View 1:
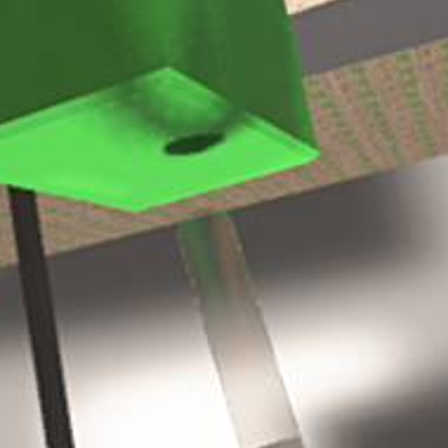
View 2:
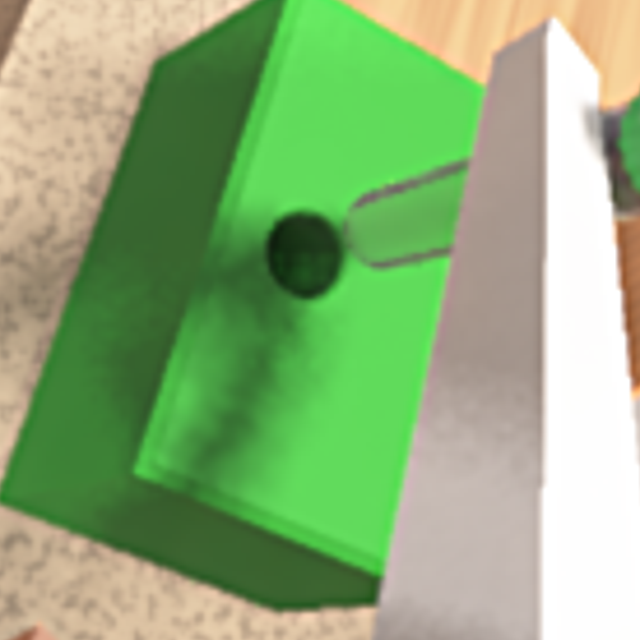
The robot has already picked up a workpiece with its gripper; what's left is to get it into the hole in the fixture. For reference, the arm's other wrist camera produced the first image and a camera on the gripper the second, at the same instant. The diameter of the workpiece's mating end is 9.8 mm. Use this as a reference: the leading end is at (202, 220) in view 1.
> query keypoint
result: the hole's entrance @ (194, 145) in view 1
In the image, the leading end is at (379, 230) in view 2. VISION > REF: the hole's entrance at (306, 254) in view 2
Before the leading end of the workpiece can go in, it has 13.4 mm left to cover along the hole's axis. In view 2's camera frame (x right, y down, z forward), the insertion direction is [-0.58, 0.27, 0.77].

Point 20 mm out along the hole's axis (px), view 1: (215, 253)
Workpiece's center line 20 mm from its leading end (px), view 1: (233, 322)
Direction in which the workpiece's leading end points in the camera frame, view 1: [-0.29, -0.85, 0.43]
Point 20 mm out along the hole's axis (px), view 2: (397, 221)
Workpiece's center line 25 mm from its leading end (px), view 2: (460, 208)
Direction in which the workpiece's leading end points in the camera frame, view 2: [-0.36, 0.17, 0.92]
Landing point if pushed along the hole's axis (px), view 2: (319, 252)
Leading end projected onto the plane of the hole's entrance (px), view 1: (188, 149)
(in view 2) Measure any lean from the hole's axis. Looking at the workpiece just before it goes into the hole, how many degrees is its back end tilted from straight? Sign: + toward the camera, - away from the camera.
+16°
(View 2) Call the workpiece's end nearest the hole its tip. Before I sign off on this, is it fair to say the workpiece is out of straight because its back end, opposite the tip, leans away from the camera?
No
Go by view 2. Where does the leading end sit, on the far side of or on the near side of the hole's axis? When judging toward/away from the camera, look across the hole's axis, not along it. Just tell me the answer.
Far side
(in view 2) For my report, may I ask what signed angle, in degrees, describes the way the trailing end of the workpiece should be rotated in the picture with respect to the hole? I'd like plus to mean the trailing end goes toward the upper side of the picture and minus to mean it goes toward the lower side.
+2°
